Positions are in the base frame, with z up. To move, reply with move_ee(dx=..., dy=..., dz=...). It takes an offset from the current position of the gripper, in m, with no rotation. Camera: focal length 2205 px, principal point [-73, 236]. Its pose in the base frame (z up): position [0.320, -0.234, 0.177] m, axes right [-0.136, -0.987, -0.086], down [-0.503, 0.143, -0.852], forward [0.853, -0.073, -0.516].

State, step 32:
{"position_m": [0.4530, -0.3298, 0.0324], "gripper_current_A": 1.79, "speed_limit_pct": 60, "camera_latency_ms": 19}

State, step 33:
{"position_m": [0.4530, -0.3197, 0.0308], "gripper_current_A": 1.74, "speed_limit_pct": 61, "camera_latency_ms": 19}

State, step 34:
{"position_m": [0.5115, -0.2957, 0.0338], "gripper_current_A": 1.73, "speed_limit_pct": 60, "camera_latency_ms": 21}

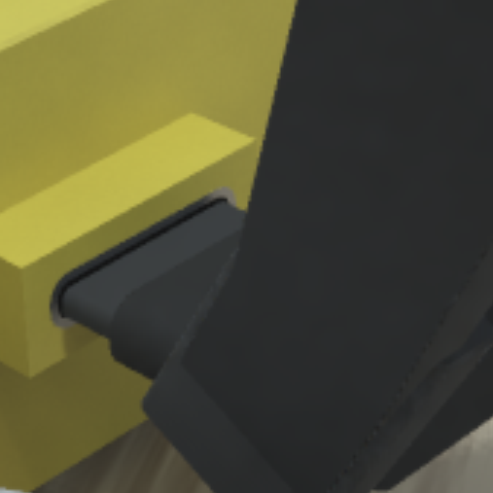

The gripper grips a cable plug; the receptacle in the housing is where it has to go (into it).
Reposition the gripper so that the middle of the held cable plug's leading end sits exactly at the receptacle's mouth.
move_ee(dx=0.0002, dy=0.0000, dz=0.0002)
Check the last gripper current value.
1.73 A
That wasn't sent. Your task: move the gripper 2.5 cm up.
move_ee(dx=0.0000, dy=0.0000, dz=0.0250)
